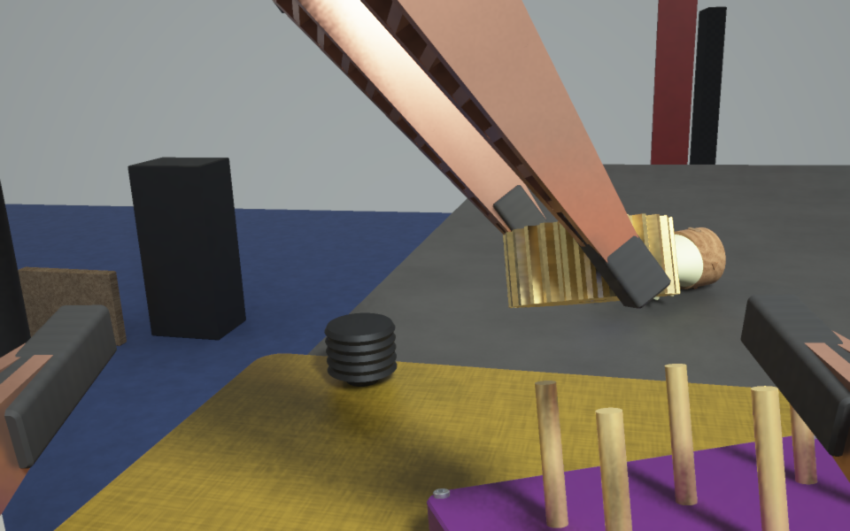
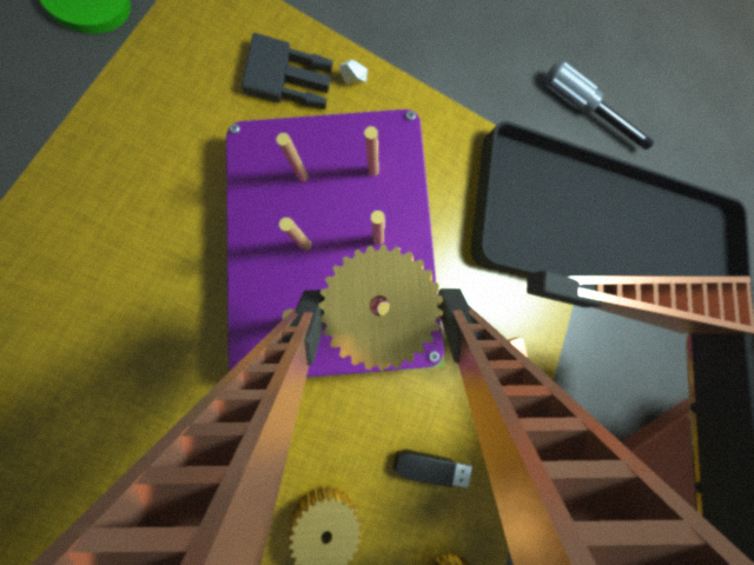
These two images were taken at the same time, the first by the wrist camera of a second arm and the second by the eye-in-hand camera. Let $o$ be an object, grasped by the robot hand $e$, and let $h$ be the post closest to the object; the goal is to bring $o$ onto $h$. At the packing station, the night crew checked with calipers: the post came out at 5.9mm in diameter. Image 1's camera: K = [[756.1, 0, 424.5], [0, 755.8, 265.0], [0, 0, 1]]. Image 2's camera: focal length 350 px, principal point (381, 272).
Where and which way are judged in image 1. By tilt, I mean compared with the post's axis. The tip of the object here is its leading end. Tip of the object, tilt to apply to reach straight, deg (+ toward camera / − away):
-7°

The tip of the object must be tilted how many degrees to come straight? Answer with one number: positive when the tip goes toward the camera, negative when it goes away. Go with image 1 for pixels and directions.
-7°

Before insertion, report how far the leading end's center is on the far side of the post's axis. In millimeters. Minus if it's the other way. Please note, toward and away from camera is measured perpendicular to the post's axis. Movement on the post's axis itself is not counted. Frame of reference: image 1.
-0.6

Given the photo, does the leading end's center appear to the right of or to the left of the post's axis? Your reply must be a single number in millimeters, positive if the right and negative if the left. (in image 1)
-1.5

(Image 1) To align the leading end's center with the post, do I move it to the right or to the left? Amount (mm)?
right, 1.5 mm

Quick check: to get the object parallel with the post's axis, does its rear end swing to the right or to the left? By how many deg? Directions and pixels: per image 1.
right, 1 degree

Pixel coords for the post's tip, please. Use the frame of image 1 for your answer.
(608, 410)

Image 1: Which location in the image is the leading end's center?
(592, 300)

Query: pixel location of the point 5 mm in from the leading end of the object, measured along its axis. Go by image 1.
(590, 278)

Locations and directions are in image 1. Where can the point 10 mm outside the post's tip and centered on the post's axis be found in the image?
(605, 366)

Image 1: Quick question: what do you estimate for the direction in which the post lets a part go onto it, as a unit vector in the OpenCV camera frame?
[0.09, 1.00, 0.03]

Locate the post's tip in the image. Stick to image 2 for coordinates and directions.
(384, 308)

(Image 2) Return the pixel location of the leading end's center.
(385, 309)

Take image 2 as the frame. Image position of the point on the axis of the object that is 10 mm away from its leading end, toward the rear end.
(381, 307)

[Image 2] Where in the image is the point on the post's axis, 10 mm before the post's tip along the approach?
(384, 307)

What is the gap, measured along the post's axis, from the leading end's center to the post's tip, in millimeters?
25.0 mm

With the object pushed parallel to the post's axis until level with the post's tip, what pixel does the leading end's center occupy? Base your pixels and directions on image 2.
(385, 312)

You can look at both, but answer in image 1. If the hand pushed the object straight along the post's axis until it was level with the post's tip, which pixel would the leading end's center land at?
(602, 411)
